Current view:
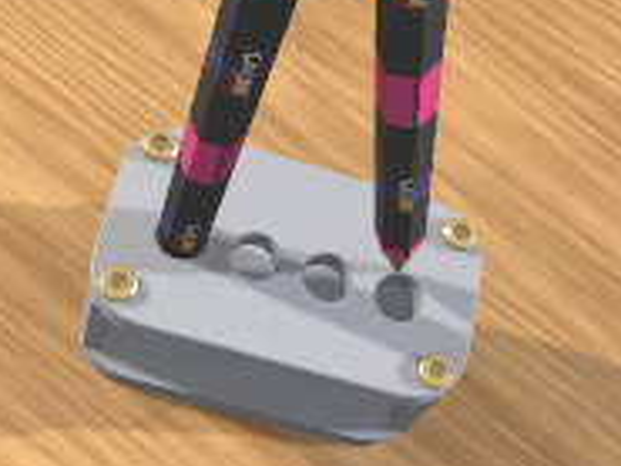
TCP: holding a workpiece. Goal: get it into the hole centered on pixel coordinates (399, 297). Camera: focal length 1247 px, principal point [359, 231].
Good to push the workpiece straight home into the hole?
Not yet. Tilt the workpiece's top 15° to the right, pivoting on its leading end. Move the workpiece 5 mm toward the bottom of the picture. Then push it straight in.
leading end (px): [398, 270]
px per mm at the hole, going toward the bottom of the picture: 5.4
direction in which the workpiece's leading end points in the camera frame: [0.01, 0.41, 0.91]
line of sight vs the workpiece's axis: 23°
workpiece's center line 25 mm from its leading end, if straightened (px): [442, 212]
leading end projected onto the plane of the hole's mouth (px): [397, 270]
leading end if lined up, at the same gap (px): [399, 296]
